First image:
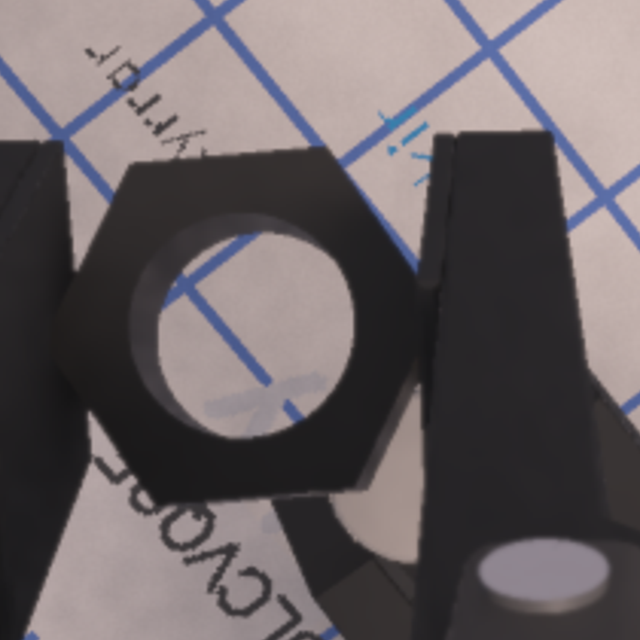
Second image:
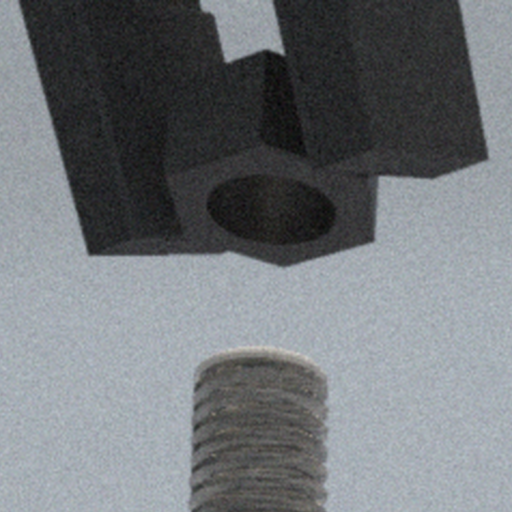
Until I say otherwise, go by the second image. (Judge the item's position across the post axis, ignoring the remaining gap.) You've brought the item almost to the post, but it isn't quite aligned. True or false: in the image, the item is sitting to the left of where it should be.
False

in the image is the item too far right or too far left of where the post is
too far right

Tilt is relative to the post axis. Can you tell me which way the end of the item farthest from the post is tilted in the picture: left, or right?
Right

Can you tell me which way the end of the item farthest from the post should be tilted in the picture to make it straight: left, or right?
Left

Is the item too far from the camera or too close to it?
Too far from the camera, by 10.8 mm.
